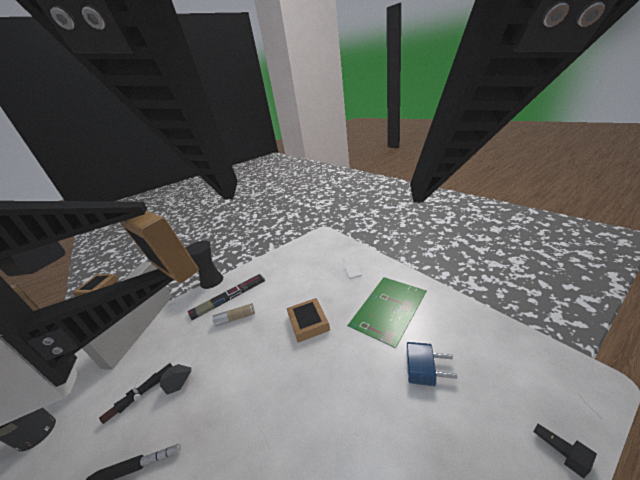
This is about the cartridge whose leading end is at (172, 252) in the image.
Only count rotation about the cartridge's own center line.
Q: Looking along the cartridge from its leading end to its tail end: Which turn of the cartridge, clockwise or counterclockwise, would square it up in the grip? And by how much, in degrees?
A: clockwise, 6°

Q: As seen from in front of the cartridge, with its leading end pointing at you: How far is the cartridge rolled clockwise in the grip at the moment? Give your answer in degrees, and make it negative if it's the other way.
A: -6

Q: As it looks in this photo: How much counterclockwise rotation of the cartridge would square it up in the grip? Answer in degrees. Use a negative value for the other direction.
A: -6

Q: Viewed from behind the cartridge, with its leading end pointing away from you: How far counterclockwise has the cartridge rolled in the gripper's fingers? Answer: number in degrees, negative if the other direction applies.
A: -6
